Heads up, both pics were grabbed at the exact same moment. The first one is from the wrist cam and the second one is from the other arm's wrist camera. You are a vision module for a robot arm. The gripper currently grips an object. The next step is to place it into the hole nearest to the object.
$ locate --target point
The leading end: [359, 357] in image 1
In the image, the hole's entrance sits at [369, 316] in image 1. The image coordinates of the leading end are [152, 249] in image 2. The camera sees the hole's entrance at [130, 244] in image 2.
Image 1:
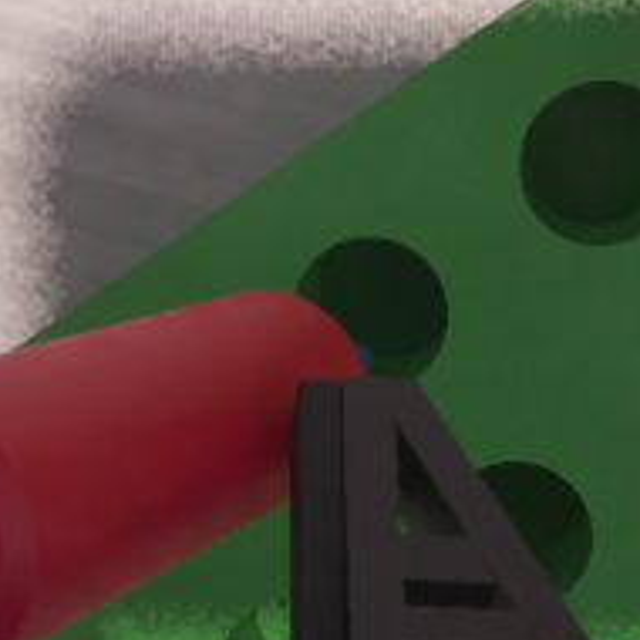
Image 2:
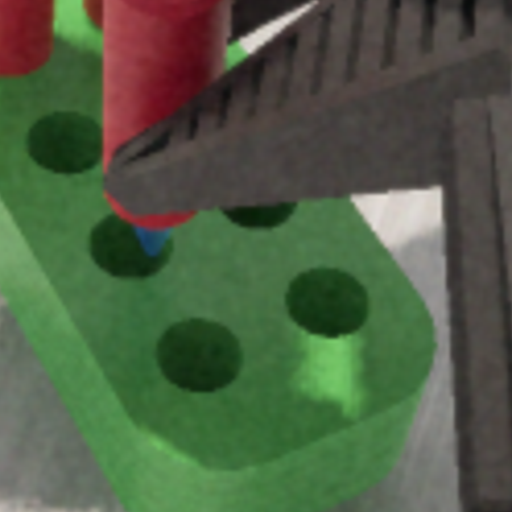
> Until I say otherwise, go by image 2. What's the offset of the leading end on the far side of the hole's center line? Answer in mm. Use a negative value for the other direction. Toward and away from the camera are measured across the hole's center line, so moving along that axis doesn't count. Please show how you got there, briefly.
Leading end at [152, 249], hole at [130, 244]
Gap along the axis ≈ 0.3 mm
Pushed straight in, it lands at [152, 251]
Its miss has a component of 4.6 px to the near side
Scale that way ≈ 6.53 px/mm
Offset = 4.6 / 6.53 = 0.7 mm
=> -0.7
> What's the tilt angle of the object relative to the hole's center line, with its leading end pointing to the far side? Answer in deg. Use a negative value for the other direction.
12
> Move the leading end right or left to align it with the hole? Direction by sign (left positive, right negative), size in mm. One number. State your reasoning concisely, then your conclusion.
Leading end at [152, 249], hole at [130, 244]
Gap along the axis ≈ 0.3 mm
Pushed straight in, it lands at [152, 251]
Its miss has a component of 22.1 px right
Scale that way ≈ 8.11 px/mm
Offset = 22.1 / 8.11 = 2.7 mm
=> 2.7
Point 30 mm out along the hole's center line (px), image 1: [321, 382]
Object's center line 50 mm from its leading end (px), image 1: [40, 484]
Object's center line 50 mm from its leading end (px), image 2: [165, 37]
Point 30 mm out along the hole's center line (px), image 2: [145, 83]
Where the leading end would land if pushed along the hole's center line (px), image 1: [359, 357]
